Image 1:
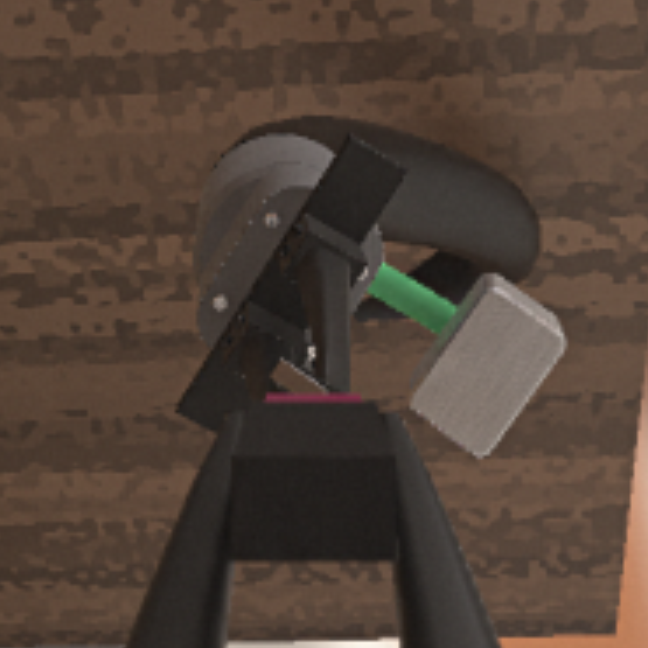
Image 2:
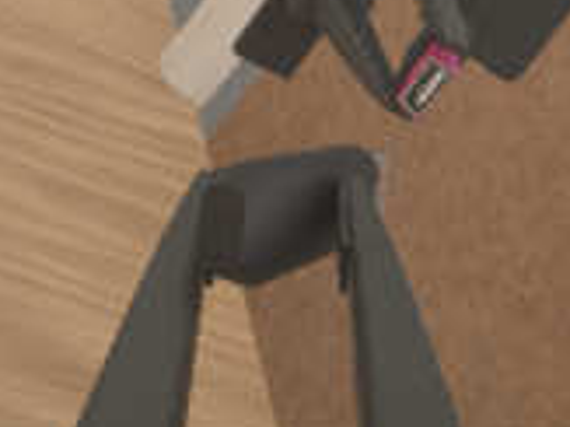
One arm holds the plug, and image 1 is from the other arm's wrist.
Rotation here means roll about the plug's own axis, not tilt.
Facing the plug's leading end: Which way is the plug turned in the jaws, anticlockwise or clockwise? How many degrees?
7° anticlockwise
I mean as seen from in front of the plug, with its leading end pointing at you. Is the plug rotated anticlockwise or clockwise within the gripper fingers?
Anticlockwise
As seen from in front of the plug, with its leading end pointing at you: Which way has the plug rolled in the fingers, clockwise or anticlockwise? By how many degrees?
7° anticlockwise
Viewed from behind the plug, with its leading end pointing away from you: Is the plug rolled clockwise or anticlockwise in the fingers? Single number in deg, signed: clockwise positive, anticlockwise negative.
7
